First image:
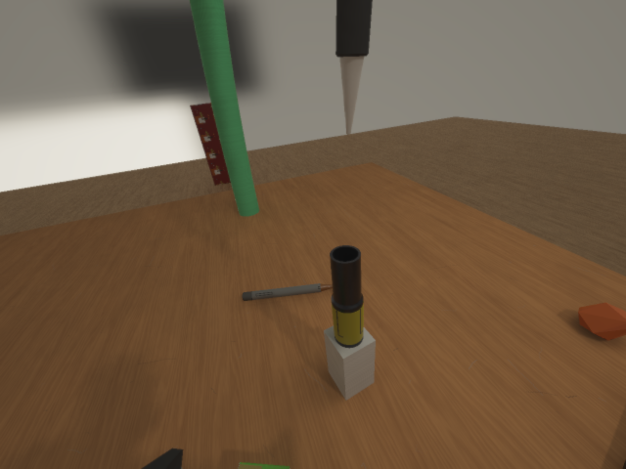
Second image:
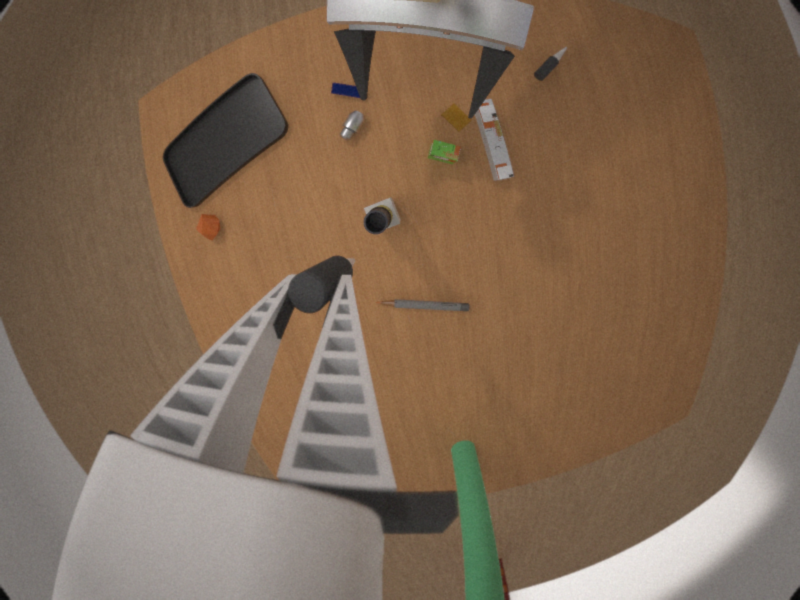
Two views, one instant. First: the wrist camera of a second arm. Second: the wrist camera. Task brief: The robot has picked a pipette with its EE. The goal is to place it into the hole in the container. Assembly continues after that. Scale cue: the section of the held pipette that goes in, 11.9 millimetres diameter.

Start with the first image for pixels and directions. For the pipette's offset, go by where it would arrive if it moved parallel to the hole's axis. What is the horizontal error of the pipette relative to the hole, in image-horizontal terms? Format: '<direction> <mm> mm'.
right 4.5 mm
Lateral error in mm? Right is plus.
4.5 mm
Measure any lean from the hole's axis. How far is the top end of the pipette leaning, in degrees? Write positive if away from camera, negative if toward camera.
-2.8°
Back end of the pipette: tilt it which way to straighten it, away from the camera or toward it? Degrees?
Away from the camera, 2.8°
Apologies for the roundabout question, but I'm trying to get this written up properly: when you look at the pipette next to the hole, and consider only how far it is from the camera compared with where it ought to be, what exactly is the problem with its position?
It's too far from the camera
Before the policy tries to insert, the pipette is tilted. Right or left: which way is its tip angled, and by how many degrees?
Left, 4.2 degrees
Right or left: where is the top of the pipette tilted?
right
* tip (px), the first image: (348, 133)
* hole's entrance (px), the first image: (345, 253)
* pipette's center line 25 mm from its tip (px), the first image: (350, 81)
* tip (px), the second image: (353, 260)
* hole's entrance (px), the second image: (375, 222)
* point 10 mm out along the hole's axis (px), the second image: (374, 223)
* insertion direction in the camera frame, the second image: [0.01, -0.34, 0.94]
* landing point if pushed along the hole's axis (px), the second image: (366, 242)
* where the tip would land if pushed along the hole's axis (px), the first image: (351, 238)
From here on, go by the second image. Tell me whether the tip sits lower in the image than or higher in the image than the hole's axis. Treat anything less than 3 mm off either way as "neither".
lower
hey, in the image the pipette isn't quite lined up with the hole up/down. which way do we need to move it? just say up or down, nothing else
up
